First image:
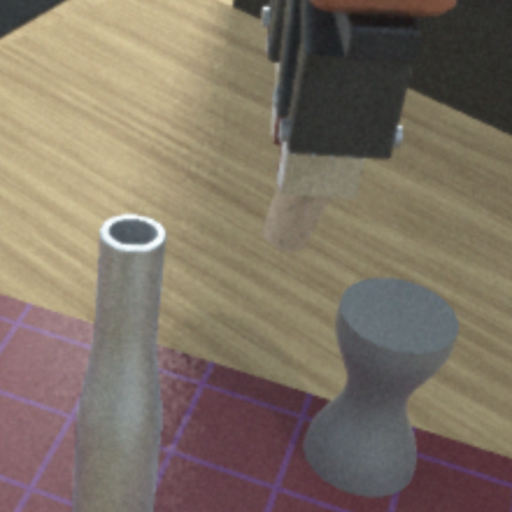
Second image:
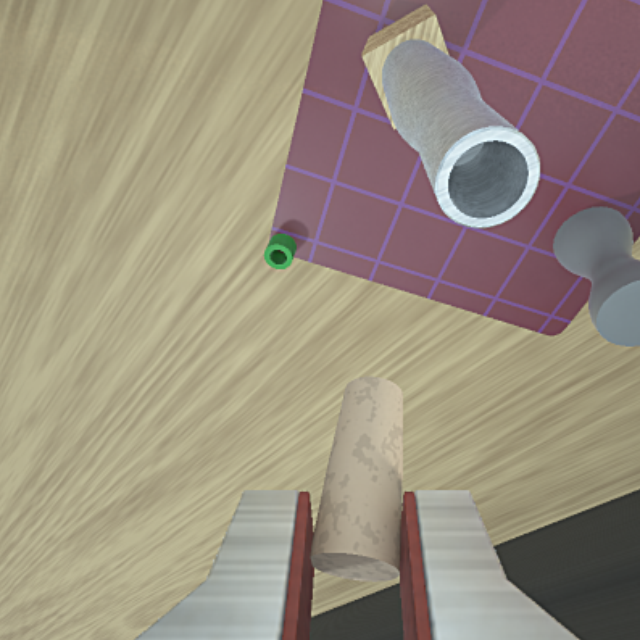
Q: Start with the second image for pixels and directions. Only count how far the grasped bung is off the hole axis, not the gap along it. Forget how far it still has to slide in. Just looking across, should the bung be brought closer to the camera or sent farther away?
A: closer

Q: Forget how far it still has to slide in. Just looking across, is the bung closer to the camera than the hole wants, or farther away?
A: farther away

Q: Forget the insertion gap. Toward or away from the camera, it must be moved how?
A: Toward the camera

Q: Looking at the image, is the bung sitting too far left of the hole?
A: Yes

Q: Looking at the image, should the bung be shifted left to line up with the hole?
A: No

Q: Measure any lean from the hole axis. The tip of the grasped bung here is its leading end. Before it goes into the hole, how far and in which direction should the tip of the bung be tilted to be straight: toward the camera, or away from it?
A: 9° away from the camera

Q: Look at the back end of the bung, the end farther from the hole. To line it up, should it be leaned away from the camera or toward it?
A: Toward it

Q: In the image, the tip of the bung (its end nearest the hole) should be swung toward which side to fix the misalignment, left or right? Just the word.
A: left

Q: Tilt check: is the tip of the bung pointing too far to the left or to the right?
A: right
